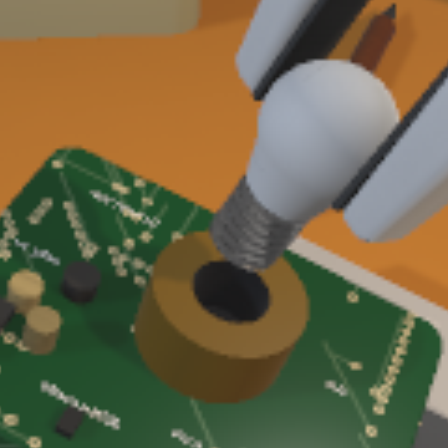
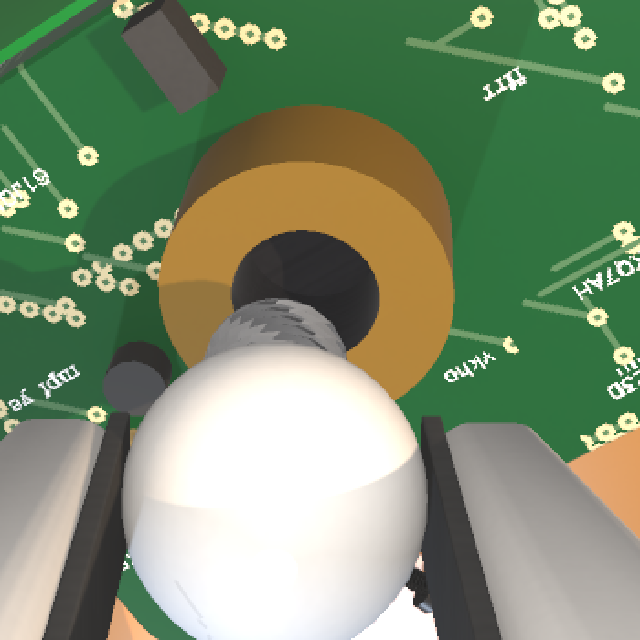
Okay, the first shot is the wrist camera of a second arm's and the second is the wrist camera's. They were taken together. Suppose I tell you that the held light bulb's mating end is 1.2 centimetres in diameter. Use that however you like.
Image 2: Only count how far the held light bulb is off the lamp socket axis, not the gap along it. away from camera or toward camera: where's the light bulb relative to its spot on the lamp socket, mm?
away from camera, 1 mm
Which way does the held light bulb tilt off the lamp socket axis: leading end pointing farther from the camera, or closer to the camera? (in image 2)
Farther
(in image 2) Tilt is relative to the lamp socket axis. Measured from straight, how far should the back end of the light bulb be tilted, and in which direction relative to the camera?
12°, away from the camera
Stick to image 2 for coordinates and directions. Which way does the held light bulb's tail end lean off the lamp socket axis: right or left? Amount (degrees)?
Right, 3 degrees
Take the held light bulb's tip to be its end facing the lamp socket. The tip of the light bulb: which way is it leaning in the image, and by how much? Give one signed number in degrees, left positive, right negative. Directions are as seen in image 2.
3°
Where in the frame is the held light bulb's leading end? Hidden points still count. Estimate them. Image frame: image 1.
[241, 242]
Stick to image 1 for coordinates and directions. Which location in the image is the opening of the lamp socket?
[231, 291]
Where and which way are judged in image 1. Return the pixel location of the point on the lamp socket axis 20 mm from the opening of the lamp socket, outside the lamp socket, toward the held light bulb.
[270, 205]
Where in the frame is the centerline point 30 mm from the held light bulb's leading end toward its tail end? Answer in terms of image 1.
[349, 104]
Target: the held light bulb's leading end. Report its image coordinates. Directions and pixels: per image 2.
[276, 364]
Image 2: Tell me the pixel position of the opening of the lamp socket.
[305, 297]
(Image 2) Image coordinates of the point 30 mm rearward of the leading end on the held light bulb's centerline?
[274, 533]
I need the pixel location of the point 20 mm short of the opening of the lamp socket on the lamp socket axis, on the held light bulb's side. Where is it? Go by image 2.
[285, 426]
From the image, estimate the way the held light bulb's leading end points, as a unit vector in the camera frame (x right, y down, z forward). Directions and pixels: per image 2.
[-0.01, -0.17, 0.99]
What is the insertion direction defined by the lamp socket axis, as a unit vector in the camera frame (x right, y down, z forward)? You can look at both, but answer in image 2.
[0.08, -0.36, 0.93]
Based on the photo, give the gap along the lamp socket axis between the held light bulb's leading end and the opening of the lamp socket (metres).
0.010 m
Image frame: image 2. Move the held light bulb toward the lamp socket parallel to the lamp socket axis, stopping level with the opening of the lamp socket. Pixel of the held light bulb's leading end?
[286, 303]
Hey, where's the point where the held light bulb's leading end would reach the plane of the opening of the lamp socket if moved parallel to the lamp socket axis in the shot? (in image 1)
[223, 285]
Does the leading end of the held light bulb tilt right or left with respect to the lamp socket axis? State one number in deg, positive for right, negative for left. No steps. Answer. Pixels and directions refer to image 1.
-11
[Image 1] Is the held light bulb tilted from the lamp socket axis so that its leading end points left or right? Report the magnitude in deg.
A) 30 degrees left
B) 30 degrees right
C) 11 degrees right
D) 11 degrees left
D
